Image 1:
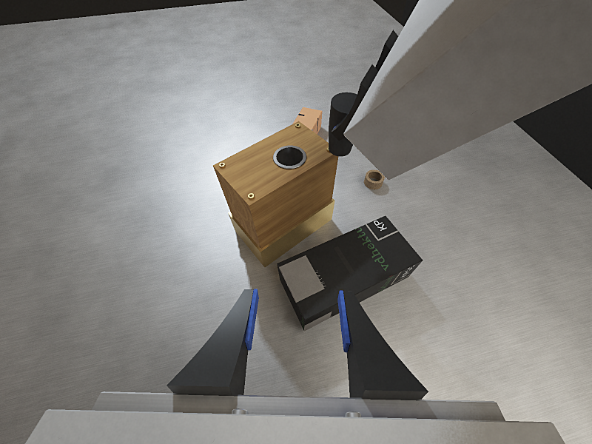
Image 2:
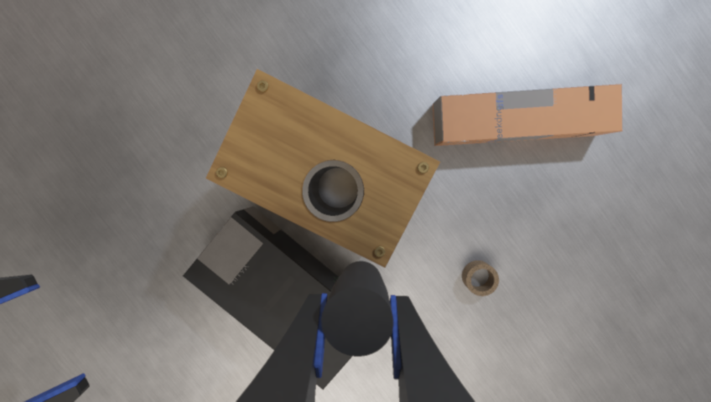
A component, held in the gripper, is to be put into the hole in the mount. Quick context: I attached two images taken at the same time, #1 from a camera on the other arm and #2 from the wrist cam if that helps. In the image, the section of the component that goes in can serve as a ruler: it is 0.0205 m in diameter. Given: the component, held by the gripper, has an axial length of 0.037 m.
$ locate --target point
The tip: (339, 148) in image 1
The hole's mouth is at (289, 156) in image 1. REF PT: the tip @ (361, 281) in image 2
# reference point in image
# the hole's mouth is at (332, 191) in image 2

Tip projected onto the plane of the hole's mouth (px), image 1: (338, 158)
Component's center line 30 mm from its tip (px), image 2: (358, 312)
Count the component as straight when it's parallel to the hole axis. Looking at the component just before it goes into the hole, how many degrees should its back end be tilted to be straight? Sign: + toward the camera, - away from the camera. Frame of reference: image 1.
-3°
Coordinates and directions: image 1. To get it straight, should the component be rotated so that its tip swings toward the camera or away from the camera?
Toward the camera
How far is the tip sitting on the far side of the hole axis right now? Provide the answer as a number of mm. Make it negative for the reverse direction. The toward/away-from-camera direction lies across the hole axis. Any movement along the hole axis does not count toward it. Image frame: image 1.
-1.0
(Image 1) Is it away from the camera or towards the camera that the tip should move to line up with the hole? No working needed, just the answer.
Away
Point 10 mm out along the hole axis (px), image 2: (330, 192)
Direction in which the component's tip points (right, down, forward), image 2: [0.05, -0.11, 0.99]
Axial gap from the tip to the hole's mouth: 10.1 mm
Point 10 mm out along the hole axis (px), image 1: (289, 146)
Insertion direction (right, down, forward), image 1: [0.02, 0.56, 0.83]
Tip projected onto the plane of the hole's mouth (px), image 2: (361, 274)
